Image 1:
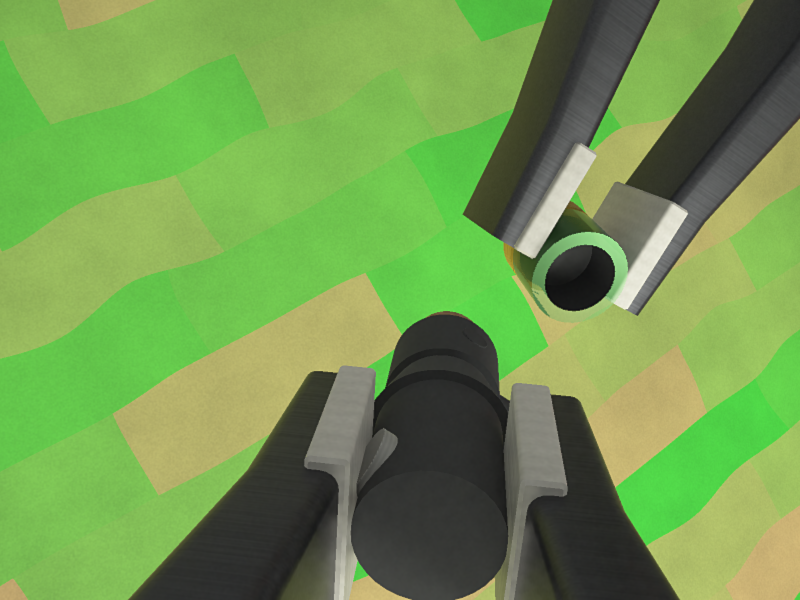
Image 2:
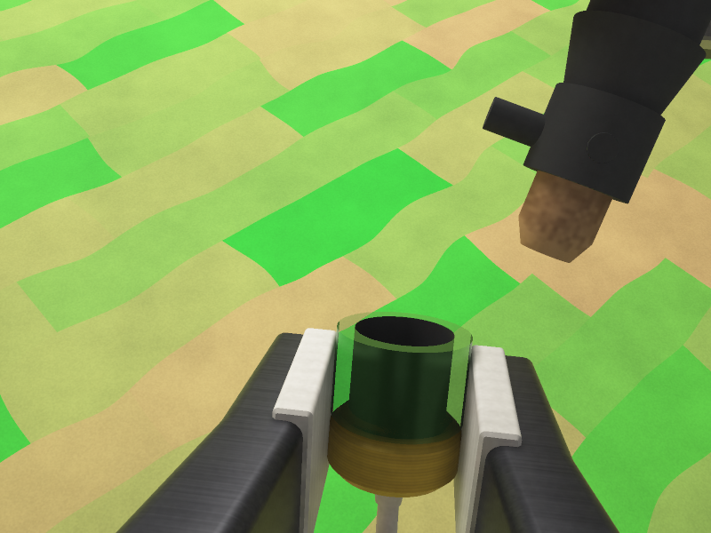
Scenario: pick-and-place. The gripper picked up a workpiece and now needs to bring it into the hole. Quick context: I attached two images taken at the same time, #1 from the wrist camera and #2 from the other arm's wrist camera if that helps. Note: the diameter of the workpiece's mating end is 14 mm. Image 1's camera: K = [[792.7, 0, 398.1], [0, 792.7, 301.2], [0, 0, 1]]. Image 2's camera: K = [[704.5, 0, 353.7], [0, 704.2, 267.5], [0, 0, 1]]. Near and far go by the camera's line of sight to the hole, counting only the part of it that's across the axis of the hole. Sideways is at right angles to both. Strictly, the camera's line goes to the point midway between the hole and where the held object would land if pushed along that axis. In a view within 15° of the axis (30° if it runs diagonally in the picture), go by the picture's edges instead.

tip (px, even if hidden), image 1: (447, 335)
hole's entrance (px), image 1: (580, 278)
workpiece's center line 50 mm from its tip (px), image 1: (435, 472)
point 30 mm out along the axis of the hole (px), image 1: (639, 347)
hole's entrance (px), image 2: (404, 330)
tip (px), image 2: (545, 253)
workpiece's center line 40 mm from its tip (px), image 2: (637, 38)
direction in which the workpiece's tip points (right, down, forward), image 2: [-0.35, 0.92, 0.18]
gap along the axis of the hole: 11.1 mm
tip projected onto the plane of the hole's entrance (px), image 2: (537, 311)
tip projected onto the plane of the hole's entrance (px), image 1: (436, 310)
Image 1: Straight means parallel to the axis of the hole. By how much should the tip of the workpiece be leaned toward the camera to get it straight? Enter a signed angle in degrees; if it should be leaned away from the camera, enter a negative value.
13°
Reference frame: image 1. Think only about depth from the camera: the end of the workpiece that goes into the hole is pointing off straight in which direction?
Away from the camera
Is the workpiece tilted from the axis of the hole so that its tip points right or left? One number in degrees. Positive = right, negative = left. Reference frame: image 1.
9
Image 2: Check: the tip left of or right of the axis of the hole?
right
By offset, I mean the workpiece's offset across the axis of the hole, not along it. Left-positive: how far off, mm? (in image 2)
-21.9 mm
